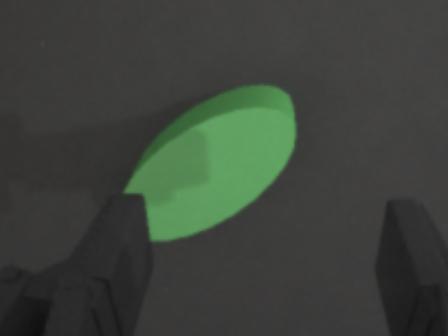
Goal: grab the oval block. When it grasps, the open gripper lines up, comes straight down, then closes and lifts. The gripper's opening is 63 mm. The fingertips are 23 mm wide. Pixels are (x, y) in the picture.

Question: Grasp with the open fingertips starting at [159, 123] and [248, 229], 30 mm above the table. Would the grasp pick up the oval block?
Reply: No
